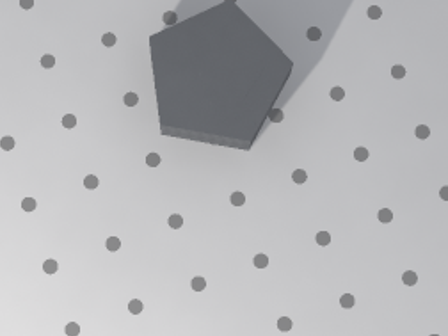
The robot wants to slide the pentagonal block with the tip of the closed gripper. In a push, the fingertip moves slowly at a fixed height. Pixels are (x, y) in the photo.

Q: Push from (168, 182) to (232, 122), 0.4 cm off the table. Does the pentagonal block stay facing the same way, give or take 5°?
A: No.
